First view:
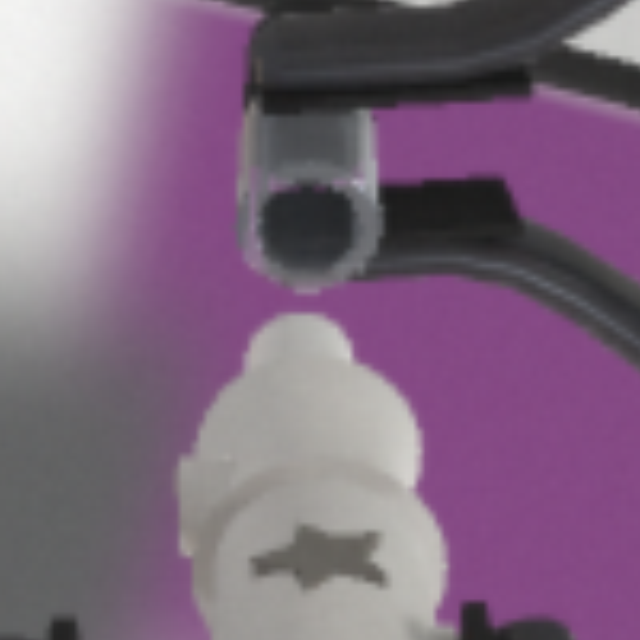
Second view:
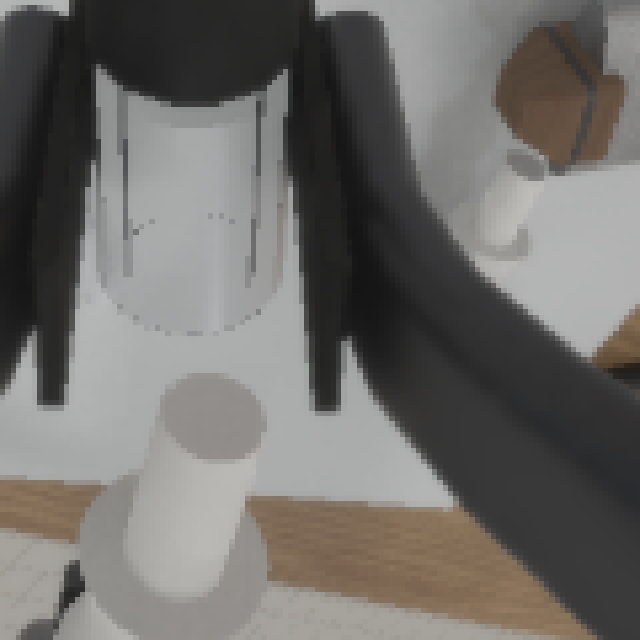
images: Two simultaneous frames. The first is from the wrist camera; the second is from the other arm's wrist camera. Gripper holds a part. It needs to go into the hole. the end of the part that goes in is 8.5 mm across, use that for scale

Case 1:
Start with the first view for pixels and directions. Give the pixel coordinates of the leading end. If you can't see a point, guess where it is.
(299, 360)
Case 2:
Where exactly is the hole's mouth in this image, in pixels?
(307, 230)
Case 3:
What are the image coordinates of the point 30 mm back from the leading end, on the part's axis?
(315, 543)
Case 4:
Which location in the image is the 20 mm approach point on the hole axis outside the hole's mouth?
(307, 354)
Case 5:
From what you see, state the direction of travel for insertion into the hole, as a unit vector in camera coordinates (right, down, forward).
[0.02, -0.62, 0.78]
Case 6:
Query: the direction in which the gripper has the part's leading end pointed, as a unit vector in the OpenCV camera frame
[-0.01, -0.48, 0.88]
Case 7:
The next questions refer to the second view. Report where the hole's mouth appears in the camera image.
(190, 262)
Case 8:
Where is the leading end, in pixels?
(214, 415)
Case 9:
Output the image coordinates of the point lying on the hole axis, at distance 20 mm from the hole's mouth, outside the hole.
(188, 440)
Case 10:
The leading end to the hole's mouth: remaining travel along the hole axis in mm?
17.9 mm
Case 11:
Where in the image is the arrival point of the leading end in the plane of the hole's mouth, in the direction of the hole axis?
(218, 255)
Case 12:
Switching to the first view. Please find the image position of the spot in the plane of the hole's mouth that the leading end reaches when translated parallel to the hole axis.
(300, 249)
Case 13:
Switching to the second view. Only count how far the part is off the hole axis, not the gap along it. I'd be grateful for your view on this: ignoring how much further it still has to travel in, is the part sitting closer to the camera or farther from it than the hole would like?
farther
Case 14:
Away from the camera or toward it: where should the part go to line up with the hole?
Toward it
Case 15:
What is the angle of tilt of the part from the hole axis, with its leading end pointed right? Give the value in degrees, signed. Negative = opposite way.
10
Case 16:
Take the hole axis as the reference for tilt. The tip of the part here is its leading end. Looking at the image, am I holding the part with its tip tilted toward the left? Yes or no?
No
